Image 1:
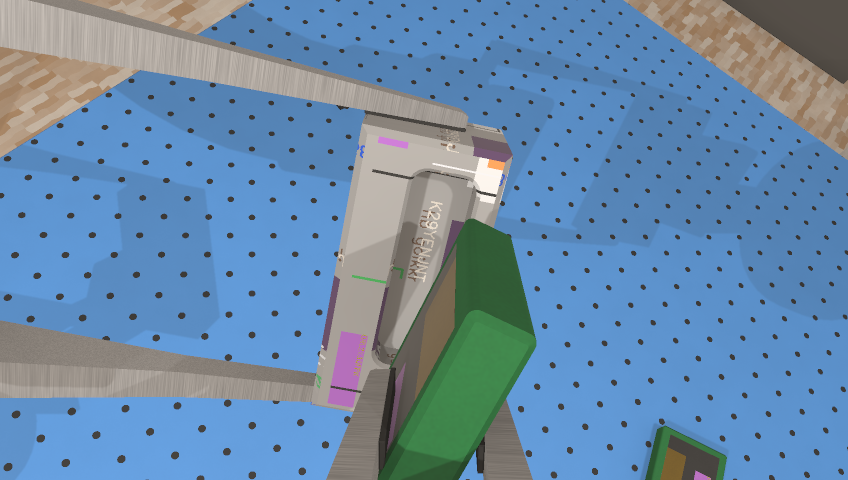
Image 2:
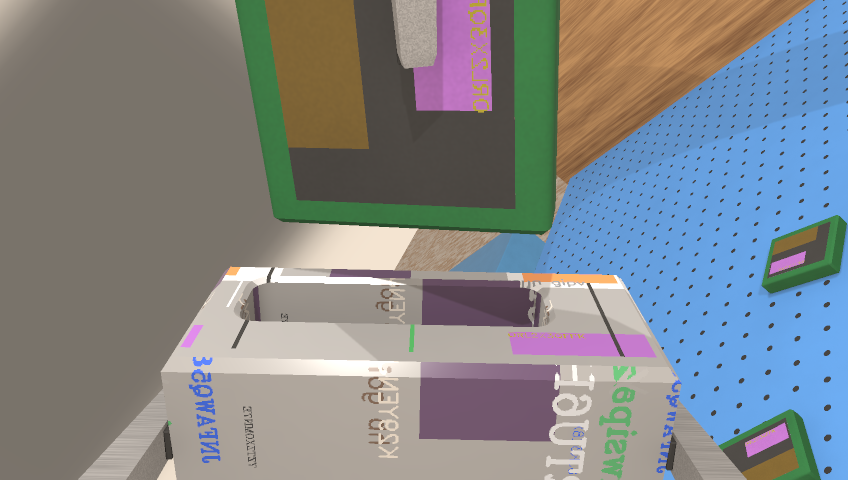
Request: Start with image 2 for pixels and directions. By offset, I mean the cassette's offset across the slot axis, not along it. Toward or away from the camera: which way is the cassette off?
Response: Away from the camera
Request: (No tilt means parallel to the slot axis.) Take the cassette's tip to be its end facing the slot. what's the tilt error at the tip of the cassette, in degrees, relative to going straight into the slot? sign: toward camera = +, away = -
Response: -4.1°
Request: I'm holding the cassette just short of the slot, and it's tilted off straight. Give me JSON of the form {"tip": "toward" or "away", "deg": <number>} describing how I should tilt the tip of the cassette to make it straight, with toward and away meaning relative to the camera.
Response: {"tip": "toward", "deg": 4.1}
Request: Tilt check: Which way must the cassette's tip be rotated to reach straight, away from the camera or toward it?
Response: The tip must be rotated 4.1° toward the camera.
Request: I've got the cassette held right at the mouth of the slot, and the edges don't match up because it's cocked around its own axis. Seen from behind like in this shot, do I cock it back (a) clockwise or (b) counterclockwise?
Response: b
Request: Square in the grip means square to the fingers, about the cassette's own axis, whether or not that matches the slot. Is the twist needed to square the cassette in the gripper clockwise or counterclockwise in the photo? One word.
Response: counterclockwise
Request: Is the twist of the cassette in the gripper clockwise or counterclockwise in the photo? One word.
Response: clockwise
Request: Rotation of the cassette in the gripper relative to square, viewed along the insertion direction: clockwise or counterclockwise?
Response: Clockwise
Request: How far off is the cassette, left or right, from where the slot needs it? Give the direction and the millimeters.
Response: 2.8 mm right
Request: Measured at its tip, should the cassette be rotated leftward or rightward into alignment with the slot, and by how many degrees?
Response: Leftward, 5.0°
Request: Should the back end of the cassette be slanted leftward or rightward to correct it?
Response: It should be slanted rightward.
